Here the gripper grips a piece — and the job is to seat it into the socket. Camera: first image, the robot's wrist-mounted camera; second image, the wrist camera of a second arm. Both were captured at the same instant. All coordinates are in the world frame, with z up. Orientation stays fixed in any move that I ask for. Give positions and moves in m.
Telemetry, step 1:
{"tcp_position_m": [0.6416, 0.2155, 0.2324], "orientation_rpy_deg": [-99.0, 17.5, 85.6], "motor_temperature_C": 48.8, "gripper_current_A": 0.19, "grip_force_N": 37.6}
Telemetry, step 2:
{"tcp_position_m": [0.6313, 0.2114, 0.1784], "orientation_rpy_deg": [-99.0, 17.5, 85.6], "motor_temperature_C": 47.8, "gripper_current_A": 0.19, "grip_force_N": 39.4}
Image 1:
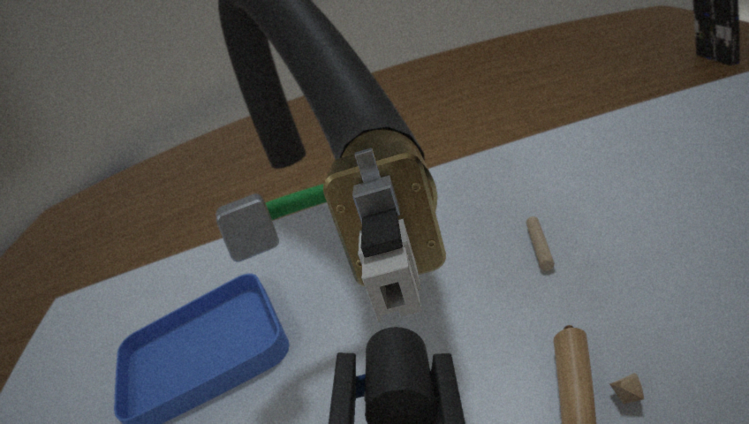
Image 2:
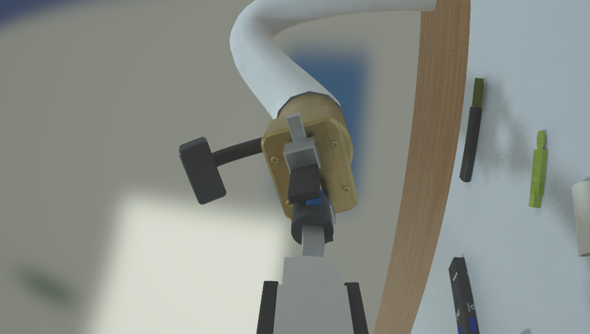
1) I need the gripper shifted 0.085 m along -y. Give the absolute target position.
[0.6313, 0.1264, 0.1784]
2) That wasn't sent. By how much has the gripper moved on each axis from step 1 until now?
[-0.0103, -0.0041, -0.0540]
